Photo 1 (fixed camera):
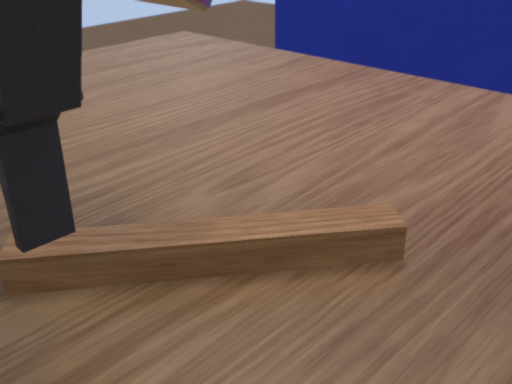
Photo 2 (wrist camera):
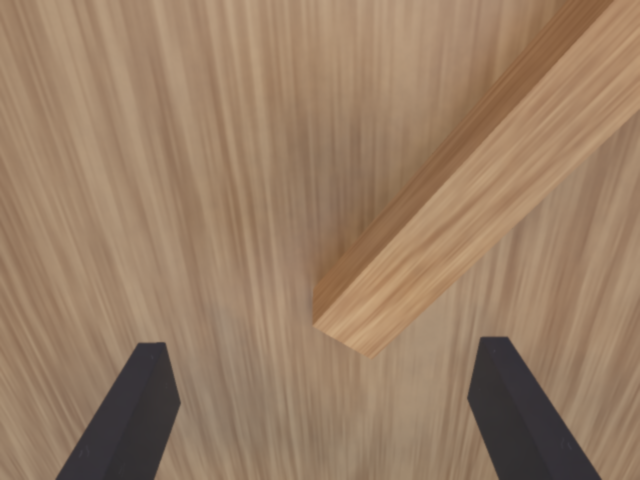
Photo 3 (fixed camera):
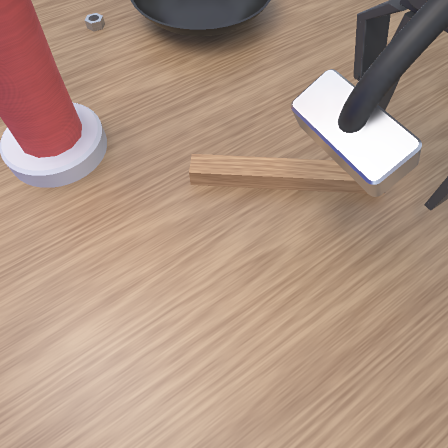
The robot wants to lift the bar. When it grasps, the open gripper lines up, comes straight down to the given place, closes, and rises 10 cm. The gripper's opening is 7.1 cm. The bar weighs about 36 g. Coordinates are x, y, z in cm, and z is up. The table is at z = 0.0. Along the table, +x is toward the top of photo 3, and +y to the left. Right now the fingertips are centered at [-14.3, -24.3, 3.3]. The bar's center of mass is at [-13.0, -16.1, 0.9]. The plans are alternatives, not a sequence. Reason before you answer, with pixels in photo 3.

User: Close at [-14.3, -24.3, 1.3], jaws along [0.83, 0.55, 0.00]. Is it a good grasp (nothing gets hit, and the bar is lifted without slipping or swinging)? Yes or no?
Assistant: Open fingertips: [357, 156] and [420, 212]
Their height above the table: 1.3 cm
Way in: clear.
The fingers overlap it by 0.4 cm from their tips.
They meet a corner or a slope.
That's too steep for friction to hold.
Answer: No

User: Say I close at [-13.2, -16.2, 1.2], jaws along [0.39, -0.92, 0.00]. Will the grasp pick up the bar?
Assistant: Open fingertips: [251, 186] and [325, 160]
Their height above the table: 1.2 cm
Way in: a finger hits the bar at [247, 174].
Answer: No

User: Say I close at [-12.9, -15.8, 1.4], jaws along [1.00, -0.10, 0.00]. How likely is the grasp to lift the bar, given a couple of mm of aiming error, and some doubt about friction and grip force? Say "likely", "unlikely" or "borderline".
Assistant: Open fingertips: [284, 203] and [285, 138]
Their height above the table: 1.4 cm
Way in: clear.
The fingers overlap it by 0.3 cm from their tips.
Width at the pads: 2.0 cm
Once gripped, the pads press on it head-on.
Weight: about 36 g
Center of mass: [287, 174], 0.3 cm horizontally from the middle of where it's gripped
The pads can hold that.
Answer: likely

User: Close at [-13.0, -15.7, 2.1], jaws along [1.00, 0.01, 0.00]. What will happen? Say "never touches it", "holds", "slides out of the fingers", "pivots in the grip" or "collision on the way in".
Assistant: Open fingertips: [282, 133] and [290, 199]
Their height above the table: 2.1 cm
Way in: clear.
Between the pads: nothing. They close 0.4 cm short of it.
Answer: never touches it

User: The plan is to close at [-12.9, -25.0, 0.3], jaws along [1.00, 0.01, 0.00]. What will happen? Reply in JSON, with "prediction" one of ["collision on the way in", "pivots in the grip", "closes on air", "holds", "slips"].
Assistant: Open fingertips: [379, 146] and [398, 210]
Their height above the table: 0.3 cm
Way in: clear.
The fingers overlap it by 1.4 cm from their tips.
Width at the pads: 2.0 cm
Once gripped, the pads press on it head-on.
Weight: about 36 g
Center of mass: [287, 174], 8.3 cm horizontally from the middle of where it's gripped
The pads can hold that.
Answer: {"prediction": "holds"}

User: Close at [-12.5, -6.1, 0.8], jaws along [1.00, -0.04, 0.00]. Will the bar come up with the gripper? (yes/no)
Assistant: Open fingertips: [168, 203] and [177, 139]
Their height above the table: 0.8 cm
Way in: clear.
Between the pads: nothing. They close 0.6 cm to the side of it.
Answer: no

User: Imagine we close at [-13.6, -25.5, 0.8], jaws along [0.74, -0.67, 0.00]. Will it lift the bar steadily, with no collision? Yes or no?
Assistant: Open fingertips: [376, 205] and [417, 155]
Their height above the table: 0.8 cm
Way in: clear.
The fingers overlap it by 0.9 cm from their tips.
They only catch its edge, so the first finger pushes it aside.
Answer: No

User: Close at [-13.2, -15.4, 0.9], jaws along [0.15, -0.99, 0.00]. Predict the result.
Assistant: Open fingertips: [239, 181] and [319, 170]
Their height above the table: 0.9 cm
Way in: a finger hits the bar at [320, 160].
Answer: A finger hits the bar on the way in.
